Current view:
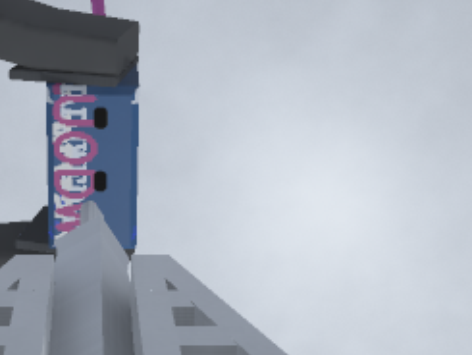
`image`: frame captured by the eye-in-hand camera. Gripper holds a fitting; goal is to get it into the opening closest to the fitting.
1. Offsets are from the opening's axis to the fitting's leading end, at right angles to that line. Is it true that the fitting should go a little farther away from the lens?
Yes
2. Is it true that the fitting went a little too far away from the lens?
No
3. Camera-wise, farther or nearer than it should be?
Nearer
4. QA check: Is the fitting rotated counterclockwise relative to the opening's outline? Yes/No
Yes
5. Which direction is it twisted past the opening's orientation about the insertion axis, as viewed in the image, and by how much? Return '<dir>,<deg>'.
counterclockwise,31
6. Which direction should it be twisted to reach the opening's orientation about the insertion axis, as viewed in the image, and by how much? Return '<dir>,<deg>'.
clockwise,31
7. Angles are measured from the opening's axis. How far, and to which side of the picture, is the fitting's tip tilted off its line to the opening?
2° to the left
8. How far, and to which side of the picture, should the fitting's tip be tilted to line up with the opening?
2° to the right
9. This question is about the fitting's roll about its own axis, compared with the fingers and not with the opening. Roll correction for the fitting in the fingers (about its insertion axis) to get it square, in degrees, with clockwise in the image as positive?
31°
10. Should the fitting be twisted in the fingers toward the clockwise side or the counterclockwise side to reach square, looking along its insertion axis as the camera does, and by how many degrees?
the clockwise side, 31 degrees
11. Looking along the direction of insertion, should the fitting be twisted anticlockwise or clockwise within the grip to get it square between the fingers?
clockwise
